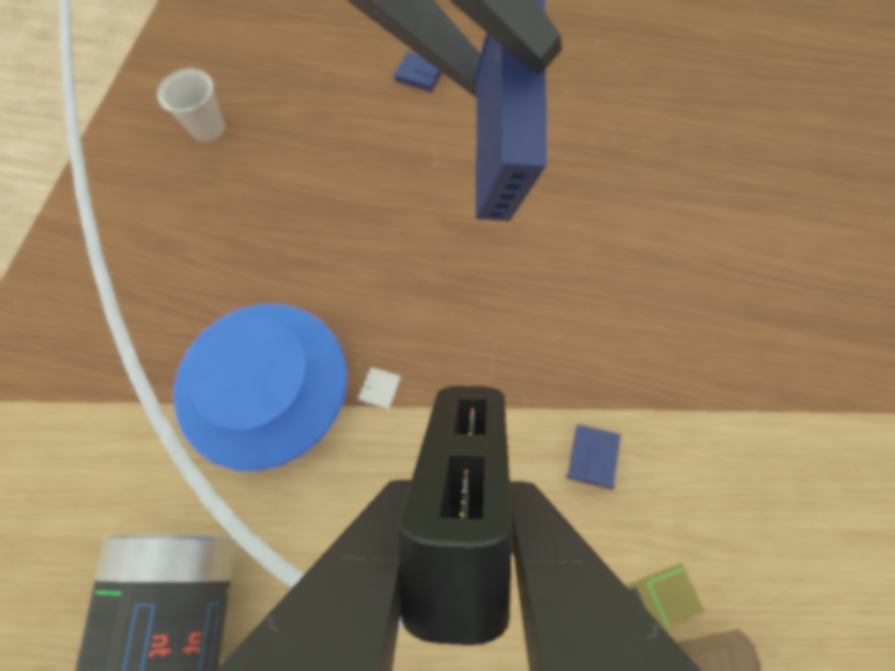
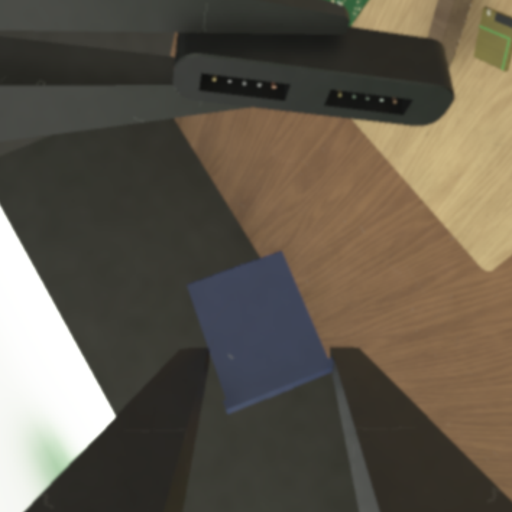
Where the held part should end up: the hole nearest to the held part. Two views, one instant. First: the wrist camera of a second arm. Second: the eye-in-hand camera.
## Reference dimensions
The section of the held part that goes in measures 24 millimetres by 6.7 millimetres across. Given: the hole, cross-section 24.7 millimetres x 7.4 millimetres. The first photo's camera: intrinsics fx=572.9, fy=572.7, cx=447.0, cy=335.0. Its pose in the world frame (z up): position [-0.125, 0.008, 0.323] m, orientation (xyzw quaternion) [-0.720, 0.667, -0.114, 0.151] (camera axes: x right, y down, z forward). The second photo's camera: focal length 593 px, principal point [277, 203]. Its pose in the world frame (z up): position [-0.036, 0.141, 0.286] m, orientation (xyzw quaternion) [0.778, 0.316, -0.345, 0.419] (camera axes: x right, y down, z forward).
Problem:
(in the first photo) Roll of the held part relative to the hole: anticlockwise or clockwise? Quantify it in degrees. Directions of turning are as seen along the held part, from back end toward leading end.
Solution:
Anticlockwise, 10.9 degrees
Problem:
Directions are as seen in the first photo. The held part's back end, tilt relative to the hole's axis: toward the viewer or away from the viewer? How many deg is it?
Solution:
Away, 20.9 degrees
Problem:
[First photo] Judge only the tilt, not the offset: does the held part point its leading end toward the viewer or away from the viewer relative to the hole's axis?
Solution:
Toward
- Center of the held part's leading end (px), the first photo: [506, 196]
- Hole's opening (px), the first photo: [464, 483]
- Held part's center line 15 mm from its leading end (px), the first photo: [506, 112]
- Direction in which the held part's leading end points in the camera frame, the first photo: [-0.01, 0.99, -0.14]
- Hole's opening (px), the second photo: [244, 87]
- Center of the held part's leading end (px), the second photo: [235, 271]
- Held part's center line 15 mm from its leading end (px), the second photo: [257, 328]
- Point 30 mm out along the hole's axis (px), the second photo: [243, 178]
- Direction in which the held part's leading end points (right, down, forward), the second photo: [-0.37, -0.83, 0.41]
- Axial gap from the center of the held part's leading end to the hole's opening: 52.7 mm
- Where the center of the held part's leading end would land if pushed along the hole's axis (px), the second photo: [238, 102]
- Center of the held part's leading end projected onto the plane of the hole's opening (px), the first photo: [500, 486]
